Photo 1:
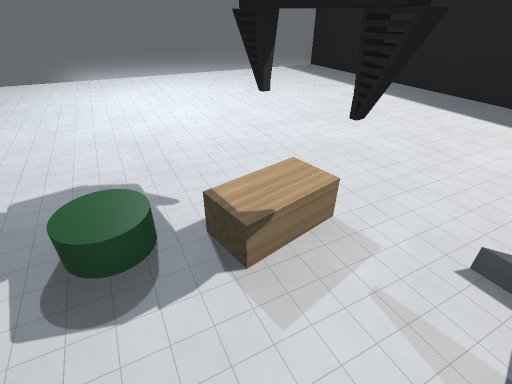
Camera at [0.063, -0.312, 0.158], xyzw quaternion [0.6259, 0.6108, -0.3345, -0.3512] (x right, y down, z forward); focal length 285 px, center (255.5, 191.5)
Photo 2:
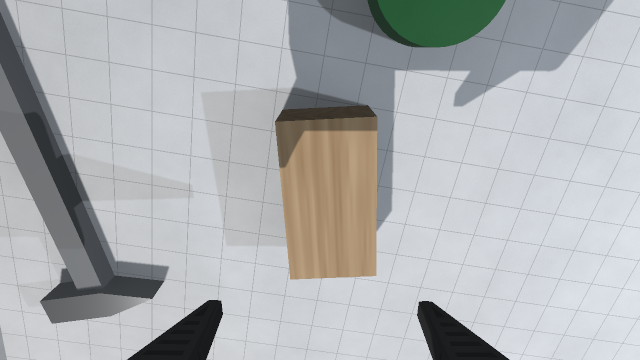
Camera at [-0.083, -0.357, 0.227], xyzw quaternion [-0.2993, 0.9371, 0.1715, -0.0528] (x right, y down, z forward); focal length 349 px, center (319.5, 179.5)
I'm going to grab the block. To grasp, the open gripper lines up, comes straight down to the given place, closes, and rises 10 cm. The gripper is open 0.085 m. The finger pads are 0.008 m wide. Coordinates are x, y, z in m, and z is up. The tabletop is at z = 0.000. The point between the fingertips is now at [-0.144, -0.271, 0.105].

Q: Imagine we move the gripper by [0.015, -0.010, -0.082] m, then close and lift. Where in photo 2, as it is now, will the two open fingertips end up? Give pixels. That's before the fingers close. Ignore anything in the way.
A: [244, 196] and [377, 197]

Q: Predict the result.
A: It's held firmly, and lifts cleanly.
